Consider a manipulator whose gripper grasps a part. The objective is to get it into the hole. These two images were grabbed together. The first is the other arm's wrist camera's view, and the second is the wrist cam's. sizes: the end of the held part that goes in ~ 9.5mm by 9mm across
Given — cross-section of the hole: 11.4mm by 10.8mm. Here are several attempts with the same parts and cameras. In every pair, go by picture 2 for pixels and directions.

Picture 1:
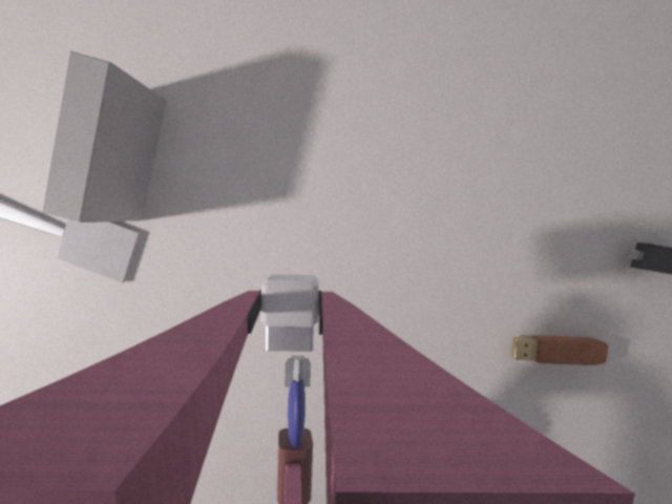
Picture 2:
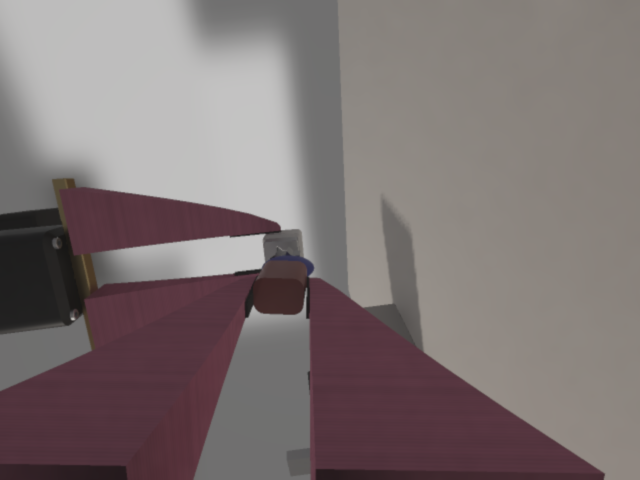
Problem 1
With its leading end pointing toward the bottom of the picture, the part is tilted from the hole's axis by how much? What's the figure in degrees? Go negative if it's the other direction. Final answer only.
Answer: -1

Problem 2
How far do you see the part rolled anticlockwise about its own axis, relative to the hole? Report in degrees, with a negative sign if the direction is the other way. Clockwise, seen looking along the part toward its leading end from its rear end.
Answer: -6

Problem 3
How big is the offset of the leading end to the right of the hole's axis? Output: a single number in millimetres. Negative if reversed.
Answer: 5.2

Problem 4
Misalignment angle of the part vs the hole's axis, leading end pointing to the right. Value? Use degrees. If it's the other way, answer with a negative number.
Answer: 3
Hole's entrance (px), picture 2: (281, 257)
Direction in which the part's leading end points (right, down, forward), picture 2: [0.05, -0.24, 0.97]

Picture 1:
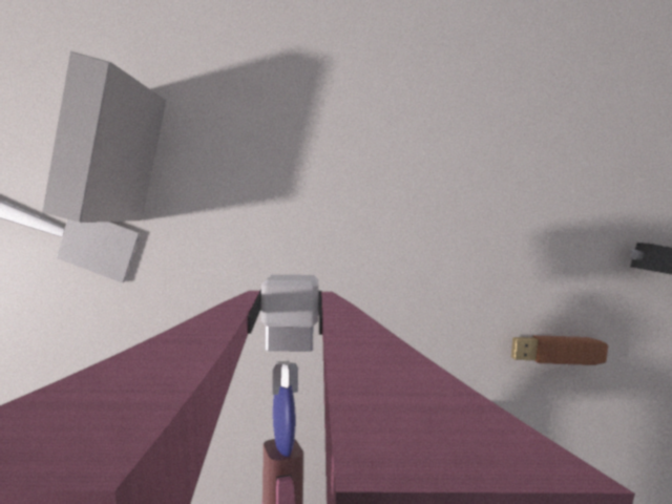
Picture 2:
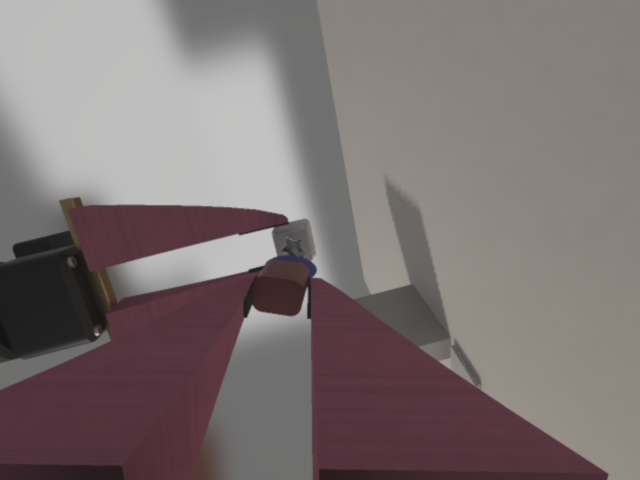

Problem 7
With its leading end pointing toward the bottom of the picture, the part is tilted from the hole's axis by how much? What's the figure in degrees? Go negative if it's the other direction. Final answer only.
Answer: -1

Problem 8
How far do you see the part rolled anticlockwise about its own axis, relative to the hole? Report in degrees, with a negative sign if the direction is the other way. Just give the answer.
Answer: -19

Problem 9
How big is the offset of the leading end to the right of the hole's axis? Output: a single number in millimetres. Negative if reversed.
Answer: 2.0

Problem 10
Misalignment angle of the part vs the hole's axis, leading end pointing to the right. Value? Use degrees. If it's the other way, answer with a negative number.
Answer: 5
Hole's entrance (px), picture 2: (293, 248)
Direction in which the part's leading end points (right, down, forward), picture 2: [0.10, -0.24, 0.97]

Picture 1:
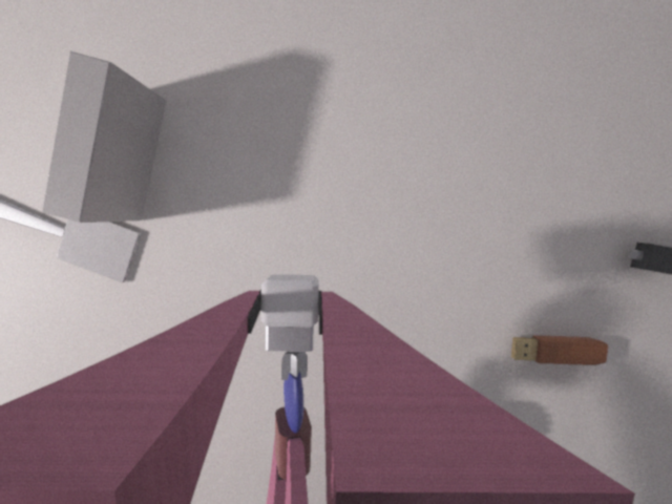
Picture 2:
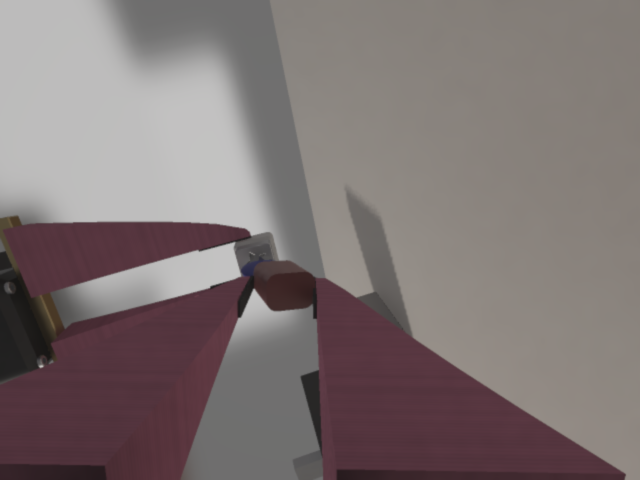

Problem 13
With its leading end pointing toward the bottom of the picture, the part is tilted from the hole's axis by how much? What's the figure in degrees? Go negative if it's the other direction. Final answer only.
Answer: 2

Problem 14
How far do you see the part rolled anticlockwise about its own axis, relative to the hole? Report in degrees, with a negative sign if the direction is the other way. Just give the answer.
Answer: -14

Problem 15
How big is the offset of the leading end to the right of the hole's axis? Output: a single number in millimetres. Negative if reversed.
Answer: 0.8

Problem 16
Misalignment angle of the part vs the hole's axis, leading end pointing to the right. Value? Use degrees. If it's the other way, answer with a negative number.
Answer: -14
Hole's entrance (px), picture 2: (256, 263)
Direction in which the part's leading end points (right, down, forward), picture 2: [-0.34, -0.15, 0.93]

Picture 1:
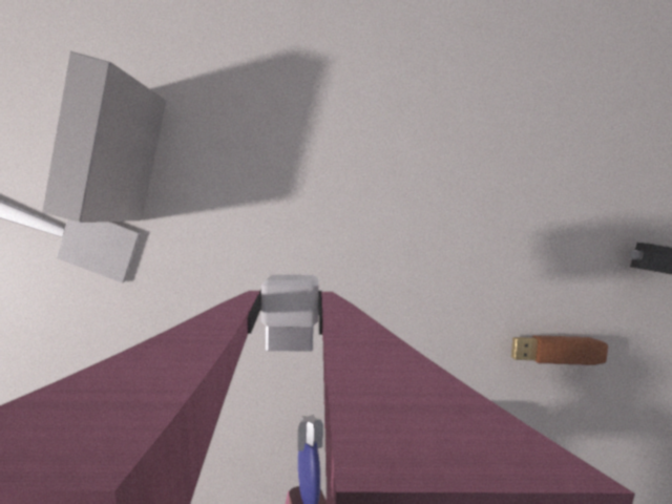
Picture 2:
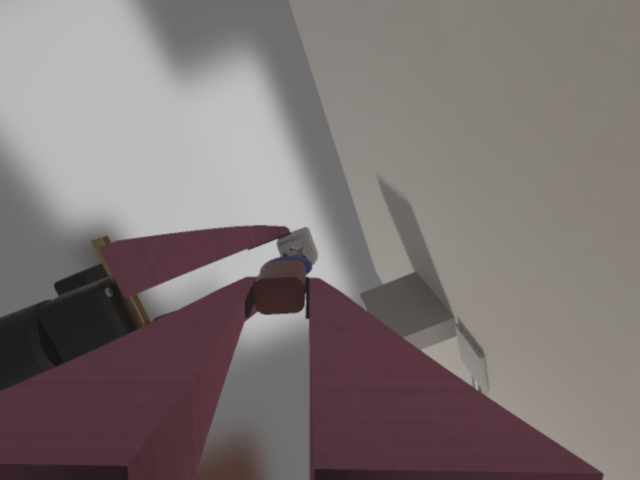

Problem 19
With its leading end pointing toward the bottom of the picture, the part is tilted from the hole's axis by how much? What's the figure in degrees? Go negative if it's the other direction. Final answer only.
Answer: 0

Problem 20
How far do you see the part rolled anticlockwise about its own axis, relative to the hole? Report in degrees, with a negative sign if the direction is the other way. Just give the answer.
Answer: -16

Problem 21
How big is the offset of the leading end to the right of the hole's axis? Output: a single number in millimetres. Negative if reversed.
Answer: -2.1

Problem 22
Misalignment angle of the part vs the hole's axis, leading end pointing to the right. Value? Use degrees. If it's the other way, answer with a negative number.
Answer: 1
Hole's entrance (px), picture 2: (296, 255)
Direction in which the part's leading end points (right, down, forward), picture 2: [0.02, -0.23, 0.97]

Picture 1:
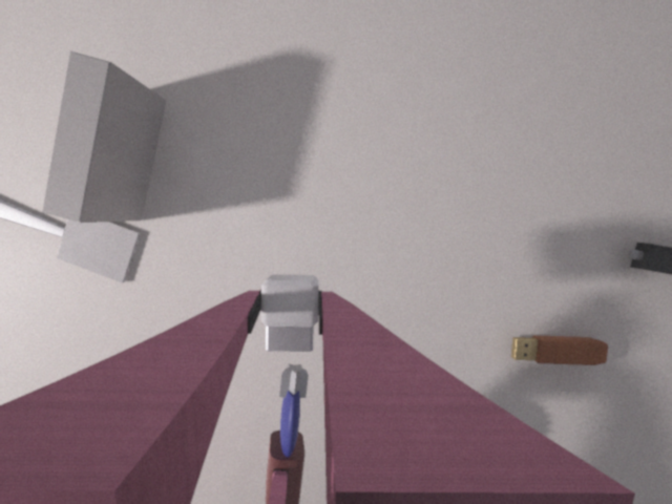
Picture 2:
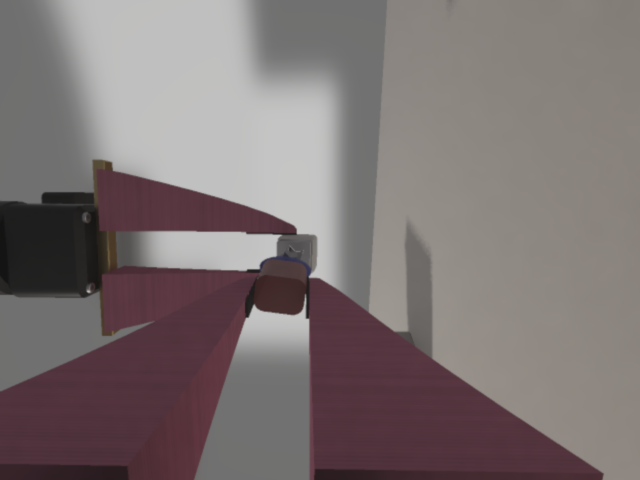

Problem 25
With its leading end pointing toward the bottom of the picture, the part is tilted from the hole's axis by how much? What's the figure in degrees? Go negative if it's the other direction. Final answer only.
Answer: -5

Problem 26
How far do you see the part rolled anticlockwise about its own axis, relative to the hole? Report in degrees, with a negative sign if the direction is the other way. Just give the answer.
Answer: -7

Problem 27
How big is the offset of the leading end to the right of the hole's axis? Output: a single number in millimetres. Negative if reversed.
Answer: -1.2

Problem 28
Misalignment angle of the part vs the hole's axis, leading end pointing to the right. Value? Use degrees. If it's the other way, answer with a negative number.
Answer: -6
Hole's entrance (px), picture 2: (293, 257)
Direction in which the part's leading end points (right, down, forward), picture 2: [0.00, -0.22, 0.97]

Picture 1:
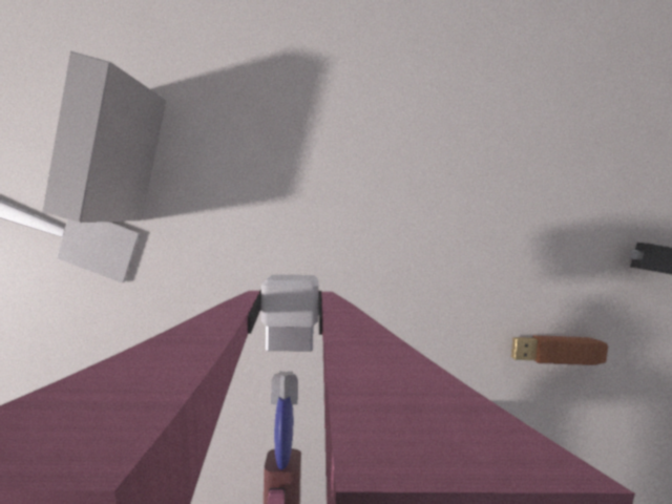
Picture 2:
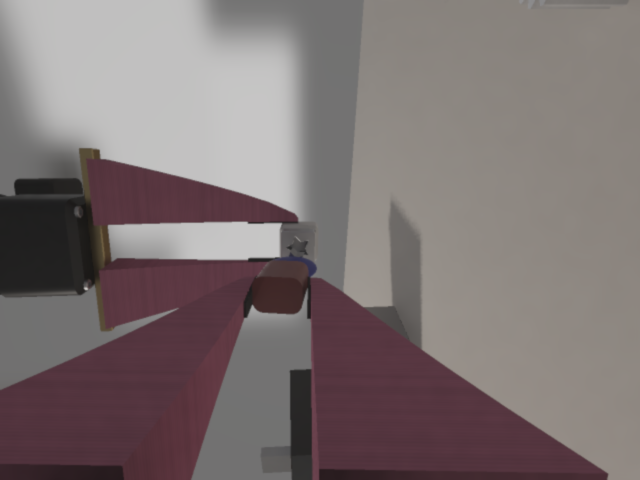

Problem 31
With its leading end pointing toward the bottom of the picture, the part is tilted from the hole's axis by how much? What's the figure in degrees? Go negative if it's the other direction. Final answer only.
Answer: 0

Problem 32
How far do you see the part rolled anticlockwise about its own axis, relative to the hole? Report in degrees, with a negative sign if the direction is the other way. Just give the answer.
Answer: 0

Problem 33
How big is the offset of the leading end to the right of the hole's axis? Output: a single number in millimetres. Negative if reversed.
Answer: -0.5

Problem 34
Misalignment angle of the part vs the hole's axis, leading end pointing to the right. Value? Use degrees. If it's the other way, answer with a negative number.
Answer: 5
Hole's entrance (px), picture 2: (298, 247)
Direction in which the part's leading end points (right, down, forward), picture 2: [0.09, -0.22, 0.97]
